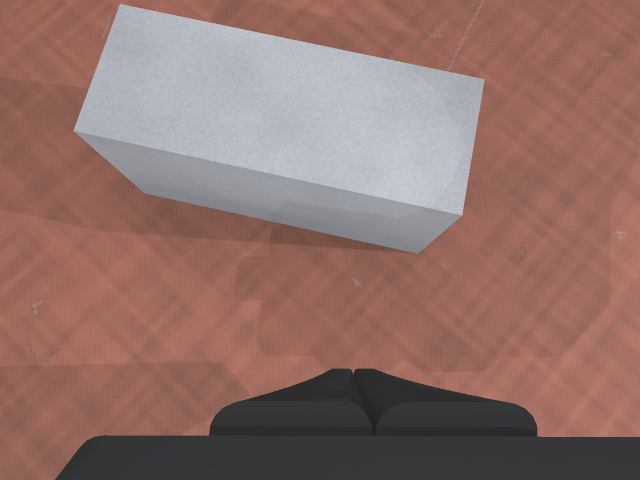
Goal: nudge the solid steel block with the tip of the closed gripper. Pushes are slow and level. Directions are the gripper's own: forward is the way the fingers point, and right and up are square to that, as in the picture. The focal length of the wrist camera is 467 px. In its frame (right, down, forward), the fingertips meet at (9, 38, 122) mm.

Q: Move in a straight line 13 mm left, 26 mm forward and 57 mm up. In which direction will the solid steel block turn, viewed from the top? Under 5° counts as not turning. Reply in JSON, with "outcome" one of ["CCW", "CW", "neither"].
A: {"outcome": "CCW"}

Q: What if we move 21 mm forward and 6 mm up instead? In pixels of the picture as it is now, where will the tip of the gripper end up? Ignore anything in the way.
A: (347, 331)

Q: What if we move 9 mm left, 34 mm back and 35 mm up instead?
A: (323, 303)

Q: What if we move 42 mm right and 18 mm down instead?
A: (506, 446)
